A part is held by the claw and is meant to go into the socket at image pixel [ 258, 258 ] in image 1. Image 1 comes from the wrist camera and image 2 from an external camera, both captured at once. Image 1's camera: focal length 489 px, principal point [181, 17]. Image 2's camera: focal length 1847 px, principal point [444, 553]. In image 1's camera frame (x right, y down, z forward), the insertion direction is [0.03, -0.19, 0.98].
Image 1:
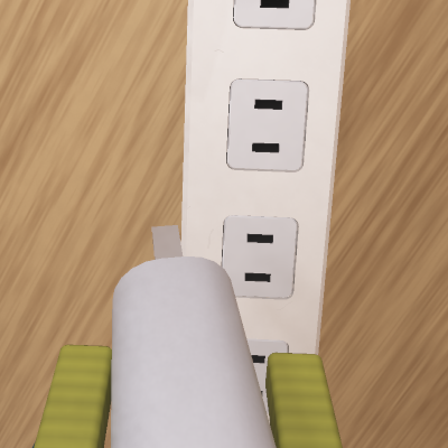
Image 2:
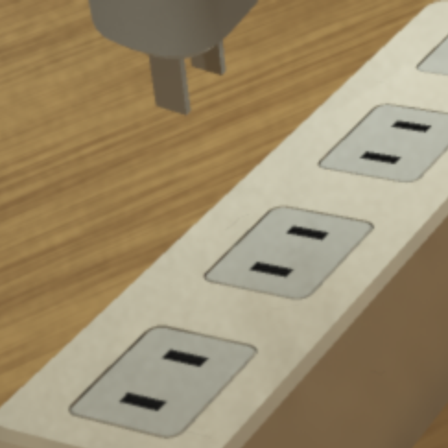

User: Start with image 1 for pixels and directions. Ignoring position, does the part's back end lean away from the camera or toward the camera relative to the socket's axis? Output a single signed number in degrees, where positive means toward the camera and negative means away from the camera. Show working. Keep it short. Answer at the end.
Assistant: If it were straight, the part would be seen about 36° from end-on
It's seen about 43° from end-on
Its back end leans 43 - 36 = 7° away from the camera, so its tip points toward the camera
Answer: -7
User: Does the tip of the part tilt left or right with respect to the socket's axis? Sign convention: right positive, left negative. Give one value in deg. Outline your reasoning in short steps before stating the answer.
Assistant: Tip at [164, 248]
30 mm back along its center line: [178, 366]
If it were straight, that would be at [153, 351]
The difference has a component of 23.4 px right
At about 5.26 px/mm, that's 23.4 / 5.26 = 4.4 mm
Its back end leans asin(4.4 / 30) = 8° that way, so its tip points left
Answer: -8
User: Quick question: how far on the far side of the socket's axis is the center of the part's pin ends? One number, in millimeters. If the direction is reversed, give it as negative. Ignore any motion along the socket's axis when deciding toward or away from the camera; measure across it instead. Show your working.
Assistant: Image 1: tip at [164, 248], socket at [258, 258]
Image 2: tip at [191, 90], socket at [289, 250]
Let g be the gap along the axis, d the offset away from image 1's camera, and s the offset to the right in image 1
s ≈ -25.1 mm
In image 1 it looks -5.2 mm out along the axis: 0.61 g + 0.79 d + 0.1 s = -5.2
In image 2 it looks 30.9 mm out along the axis: 0.86 g - 0.44 d - 0.25 s = 30.9
Solving: g = 19.3 mm, d = -18.3 mm
Answer: -18.3
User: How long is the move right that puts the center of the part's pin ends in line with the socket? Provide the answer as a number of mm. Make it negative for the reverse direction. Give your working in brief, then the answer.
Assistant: Tip at [164, 248], socket at [258, 258]
Gap along the axis ≈ 19.2 mm
Pushed straight in, it lands at [169, 205]
Its miss has a component of 86.8 px left
Scale that way ≈ 3.46 px/mm
Offset = 86.8 / 3.46 = 25.1 mm
Answer: 25.1
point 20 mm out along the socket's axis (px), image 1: [268, 311]
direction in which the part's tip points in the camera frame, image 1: [-0.12, -0.31, 0.94]
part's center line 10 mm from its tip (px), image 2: [185, 43]
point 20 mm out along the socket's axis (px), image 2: [273, 149]
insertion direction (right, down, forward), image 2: [0.09, 0.75, 0.65]
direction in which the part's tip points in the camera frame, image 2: [0.00, 0.63, 0.78]
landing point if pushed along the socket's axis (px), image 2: [209, 184]
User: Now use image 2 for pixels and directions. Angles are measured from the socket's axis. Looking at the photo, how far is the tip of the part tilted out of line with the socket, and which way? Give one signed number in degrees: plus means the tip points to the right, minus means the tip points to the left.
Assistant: -3°
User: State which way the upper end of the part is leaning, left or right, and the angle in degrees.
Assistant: Right, 3 degrees
